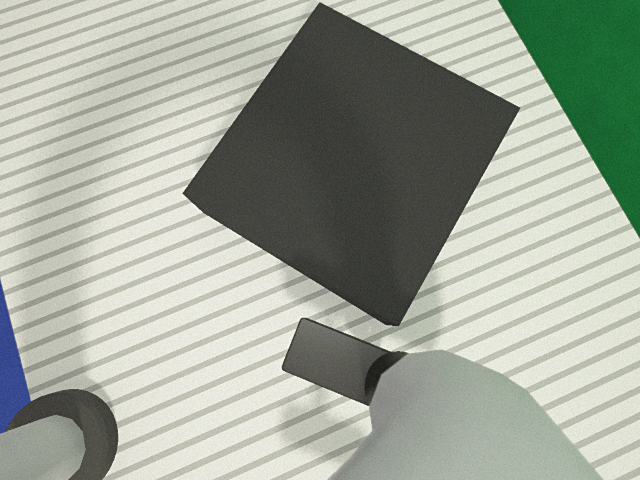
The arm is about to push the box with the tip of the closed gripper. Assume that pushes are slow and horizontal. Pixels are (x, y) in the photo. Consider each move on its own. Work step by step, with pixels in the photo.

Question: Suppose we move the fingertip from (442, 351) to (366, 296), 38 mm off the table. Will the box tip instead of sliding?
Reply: Center of mass: (352, 163)
The push is 38 mm up, and the edge of the base is 120 mm past the center of mass.
Tipping takes table friction over about 3.2, and most tables have less.
Answer: No

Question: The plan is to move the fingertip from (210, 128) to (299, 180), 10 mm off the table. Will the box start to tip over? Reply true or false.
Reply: Center of mass: (352, 163)
The push is 10 mm up, and the edge of the base is 106 mm past the center of mass.
Tipping takes table friction over about 10.6, and most tables have less.
Answer: false
